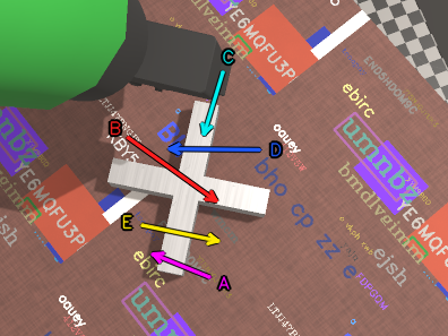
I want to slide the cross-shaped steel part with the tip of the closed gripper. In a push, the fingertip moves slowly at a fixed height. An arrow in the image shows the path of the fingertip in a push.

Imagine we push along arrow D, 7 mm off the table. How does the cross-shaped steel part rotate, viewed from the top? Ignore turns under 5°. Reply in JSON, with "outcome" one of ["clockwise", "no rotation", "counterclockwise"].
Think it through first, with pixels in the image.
The push goes from (259, 149) to (170, 148).
In the image, it goes mostly left.
The center of mass is at (189, 188).
The push's line passes above the center of mass.
Pushing left, above the center of mass, turns it counterclockwise.
Answer: {"outcome": "counterclockwise"}
